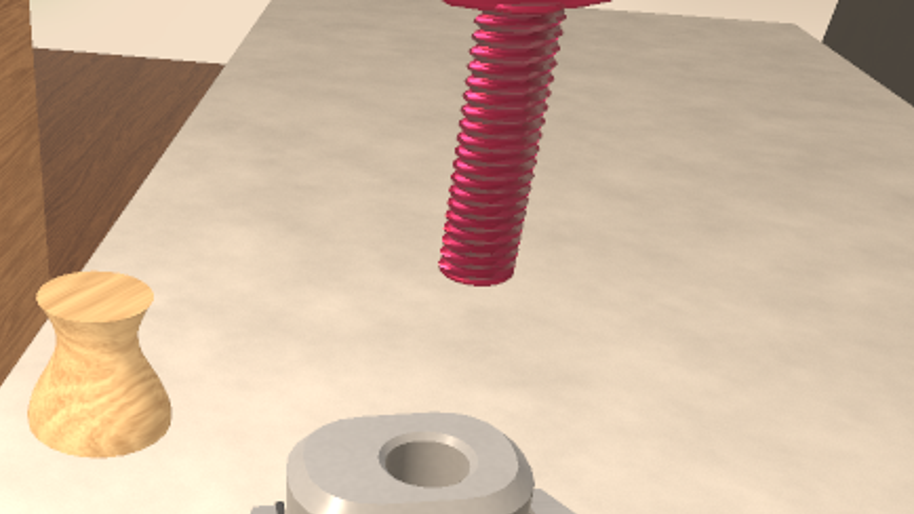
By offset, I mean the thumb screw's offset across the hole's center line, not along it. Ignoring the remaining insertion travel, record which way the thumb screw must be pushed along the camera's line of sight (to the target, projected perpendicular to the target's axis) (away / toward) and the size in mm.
Toward, 15.3 mm

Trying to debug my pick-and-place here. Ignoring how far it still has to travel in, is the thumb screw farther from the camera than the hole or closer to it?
Farther

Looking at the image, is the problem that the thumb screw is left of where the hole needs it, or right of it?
It's right of it.

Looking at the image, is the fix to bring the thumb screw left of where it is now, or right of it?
The fix is to bring it left.

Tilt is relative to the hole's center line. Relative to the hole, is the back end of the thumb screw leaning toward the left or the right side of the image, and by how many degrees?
Toward the right side, 3 degrees
